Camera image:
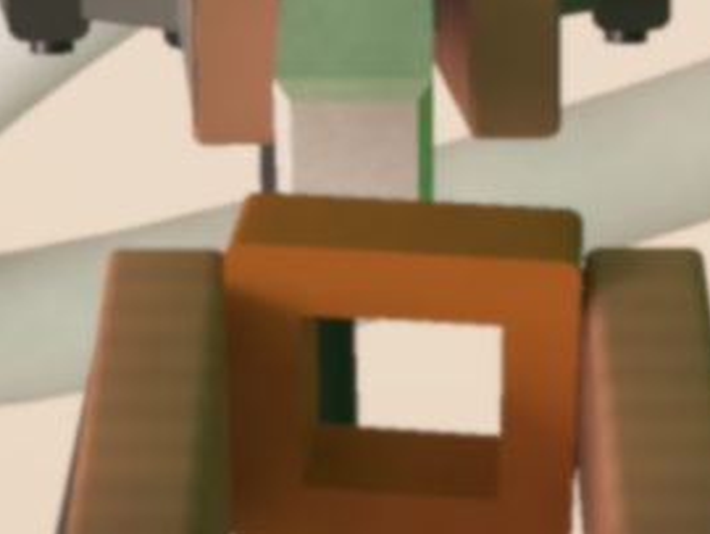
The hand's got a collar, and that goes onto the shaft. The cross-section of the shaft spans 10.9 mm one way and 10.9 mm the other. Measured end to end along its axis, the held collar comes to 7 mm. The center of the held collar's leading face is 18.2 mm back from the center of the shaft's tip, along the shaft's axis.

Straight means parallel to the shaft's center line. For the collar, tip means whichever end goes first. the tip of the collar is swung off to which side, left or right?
right

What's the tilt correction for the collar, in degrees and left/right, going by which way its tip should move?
6° left

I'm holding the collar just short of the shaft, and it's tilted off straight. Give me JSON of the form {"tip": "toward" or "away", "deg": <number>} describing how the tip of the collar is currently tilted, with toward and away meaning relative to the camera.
{"tip": "away", "deg": 8}

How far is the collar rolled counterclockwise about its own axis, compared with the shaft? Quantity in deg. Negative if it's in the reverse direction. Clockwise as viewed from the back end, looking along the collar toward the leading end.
0

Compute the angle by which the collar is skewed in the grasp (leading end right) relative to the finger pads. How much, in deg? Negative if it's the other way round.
+6

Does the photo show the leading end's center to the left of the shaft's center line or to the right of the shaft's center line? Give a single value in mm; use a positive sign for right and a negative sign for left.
+3.9

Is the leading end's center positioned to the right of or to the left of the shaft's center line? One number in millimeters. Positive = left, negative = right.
-3.9

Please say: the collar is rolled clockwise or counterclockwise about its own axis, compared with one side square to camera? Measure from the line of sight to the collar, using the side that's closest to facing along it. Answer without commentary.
Counterclockwise

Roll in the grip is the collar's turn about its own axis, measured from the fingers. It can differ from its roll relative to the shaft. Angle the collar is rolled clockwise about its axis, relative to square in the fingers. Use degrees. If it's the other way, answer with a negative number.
0

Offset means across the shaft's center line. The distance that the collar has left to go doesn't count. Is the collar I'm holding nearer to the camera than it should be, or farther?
It's farther than it should be.

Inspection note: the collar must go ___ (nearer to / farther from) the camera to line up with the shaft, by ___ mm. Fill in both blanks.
Nearer to, 1.6 mm

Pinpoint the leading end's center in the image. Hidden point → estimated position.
[411, 347]

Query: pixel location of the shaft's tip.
[354, 154]

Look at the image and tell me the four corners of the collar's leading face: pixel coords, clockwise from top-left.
[243, 188], [584, 206], [574, 500], [250, 478]

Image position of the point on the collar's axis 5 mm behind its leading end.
[403, 391]

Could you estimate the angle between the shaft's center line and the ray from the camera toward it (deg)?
35

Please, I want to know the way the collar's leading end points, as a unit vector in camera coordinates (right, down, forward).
[0.12, -0.33, 0.94]

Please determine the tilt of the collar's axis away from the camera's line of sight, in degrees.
32

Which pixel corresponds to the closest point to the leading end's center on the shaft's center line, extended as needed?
[349, 325]

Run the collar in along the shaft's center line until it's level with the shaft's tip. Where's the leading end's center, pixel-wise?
[410, 174]
